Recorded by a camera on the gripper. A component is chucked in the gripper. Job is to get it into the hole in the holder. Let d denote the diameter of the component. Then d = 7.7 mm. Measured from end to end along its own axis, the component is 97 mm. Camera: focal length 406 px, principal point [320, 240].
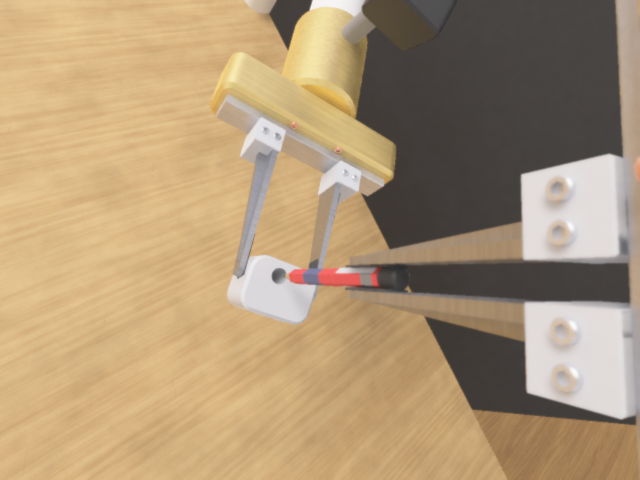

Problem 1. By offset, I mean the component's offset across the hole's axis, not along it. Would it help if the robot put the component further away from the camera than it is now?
No
